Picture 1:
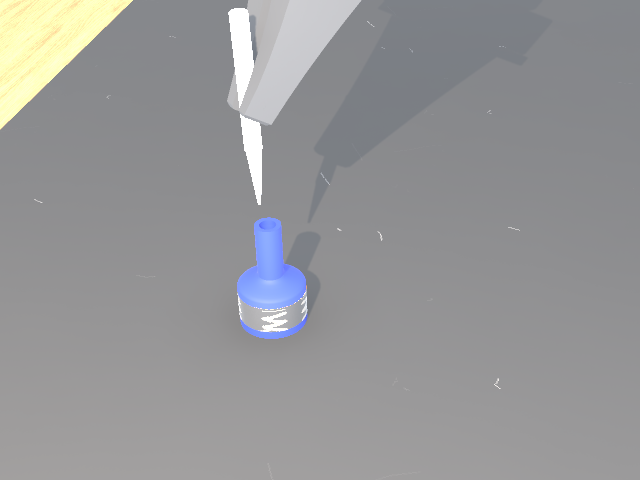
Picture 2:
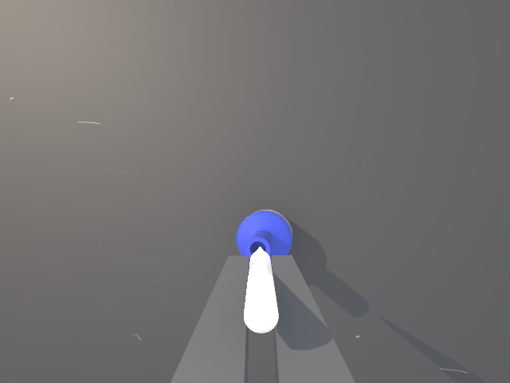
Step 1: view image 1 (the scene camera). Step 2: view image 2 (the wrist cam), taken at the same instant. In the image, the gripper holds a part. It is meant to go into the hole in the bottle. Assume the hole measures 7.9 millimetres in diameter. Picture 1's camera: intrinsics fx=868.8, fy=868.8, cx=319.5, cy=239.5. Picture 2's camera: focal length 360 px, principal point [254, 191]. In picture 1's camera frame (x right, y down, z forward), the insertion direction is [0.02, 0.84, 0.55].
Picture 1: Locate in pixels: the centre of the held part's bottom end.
[259, 204]

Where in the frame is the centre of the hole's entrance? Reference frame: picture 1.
[267, 224]

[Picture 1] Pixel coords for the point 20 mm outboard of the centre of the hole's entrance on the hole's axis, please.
[265, 186]

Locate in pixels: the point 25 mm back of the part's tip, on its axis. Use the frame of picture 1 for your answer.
[253, 152]

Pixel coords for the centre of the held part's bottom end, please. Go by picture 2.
[260, 248]

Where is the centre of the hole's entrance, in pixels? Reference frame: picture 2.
[257, 249]

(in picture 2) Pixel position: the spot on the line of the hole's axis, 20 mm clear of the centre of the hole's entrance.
[252, 257]

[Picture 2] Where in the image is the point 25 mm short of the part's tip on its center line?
[260, 259]

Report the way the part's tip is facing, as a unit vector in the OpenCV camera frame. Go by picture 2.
[0.01, -0.02, 1.00]

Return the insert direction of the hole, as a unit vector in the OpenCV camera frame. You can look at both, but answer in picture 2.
[0.12, -0.02, 0.99]

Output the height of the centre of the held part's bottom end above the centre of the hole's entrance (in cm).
1.03

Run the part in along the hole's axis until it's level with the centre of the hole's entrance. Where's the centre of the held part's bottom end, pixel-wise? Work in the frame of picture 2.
[262, 244]

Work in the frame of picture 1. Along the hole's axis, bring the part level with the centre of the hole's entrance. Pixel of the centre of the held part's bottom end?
[261, 223]

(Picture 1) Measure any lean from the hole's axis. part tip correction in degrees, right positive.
-2

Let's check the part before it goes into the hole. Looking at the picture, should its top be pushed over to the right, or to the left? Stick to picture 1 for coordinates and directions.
Right

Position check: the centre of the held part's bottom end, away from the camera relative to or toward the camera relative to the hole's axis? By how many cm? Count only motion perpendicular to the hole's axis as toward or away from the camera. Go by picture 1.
0.13 cm away

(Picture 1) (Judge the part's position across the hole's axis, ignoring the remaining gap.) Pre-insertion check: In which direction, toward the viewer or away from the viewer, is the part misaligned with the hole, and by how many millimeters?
Away from the viewer, 1.3 mm

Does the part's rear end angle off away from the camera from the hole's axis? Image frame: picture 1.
Yes

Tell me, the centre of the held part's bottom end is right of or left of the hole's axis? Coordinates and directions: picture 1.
Left

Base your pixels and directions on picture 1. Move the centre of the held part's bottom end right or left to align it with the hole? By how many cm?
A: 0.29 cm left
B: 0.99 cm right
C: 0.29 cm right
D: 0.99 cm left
C

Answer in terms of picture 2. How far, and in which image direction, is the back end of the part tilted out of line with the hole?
6° to the right

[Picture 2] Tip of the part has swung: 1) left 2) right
1
